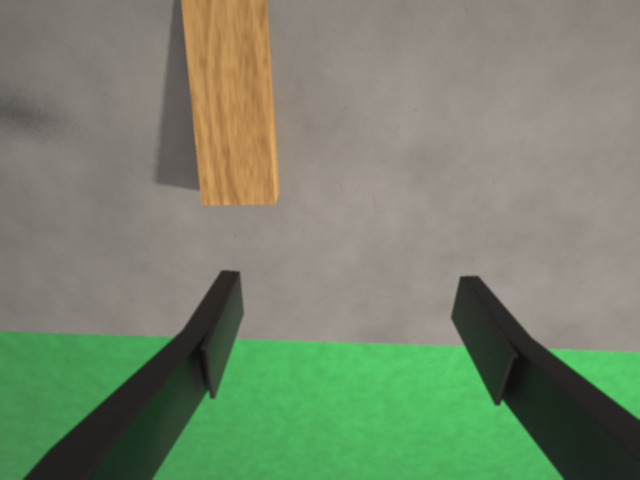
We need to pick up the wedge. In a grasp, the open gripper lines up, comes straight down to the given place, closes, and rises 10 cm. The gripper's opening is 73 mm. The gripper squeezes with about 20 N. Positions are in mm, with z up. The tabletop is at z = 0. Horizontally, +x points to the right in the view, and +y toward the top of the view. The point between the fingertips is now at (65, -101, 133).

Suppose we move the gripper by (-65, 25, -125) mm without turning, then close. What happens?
It's held firmly, and lifts cleanly.

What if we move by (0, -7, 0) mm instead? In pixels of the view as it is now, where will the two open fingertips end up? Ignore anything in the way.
(244, 309) and (451, 314)

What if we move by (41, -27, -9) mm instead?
(356, 336) and (539, 340)

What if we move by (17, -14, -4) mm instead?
(293, 316) and (490, 321)

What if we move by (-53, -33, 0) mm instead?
(115, 362) and (302, 367)
